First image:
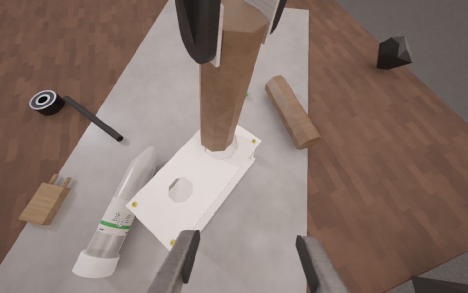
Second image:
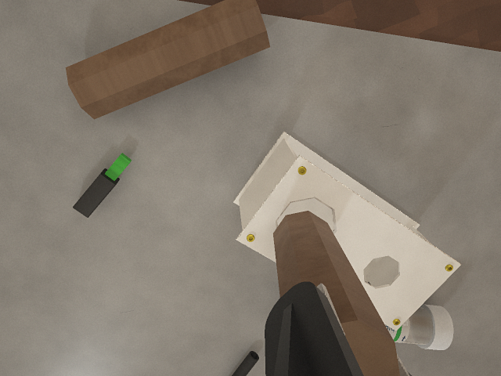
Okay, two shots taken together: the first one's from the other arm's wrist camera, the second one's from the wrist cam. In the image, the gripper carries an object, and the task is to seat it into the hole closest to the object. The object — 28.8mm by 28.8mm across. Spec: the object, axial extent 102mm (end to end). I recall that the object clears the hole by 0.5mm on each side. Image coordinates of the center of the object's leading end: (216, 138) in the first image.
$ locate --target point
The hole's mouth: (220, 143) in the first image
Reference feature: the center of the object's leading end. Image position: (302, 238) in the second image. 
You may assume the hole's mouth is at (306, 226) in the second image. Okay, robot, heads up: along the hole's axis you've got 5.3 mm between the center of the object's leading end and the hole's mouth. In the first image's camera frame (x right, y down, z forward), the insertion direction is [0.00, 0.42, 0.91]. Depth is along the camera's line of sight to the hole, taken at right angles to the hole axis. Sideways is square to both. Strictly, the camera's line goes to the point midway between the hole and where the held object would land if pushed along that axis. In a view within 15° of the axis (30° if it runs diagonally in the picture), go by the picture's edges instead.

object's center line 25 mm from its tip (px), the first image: (218, 121)
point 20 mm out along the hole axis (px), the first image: (219, 133)
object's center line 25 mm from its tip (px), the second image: (308, 257)
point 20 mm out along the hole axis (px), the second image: (315, 245)
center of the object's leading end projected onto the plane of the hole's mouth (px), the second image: (300, 233)
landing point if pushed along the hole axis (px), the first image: (216, 140)

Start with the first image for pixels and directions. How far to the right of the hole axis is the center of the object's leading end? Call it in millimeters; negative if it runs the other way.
-3.6

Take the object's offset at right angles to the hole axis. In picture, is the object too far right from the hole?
No

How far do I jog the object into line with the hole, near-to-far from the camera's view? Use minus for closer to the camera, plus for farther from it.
-4.1 mm

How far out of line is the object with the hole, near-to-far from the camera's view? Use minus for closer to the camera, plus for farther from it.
+4.1 mm

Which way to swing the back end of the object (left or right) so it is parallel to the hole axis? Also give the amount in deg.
left, 10°

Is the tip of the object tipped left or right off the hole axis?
left

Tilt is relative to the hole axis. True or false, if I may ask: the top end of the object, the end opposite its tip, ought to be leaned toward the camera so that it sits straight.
True

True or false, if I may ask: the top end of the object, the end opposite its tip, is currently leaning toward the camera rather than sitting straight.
False
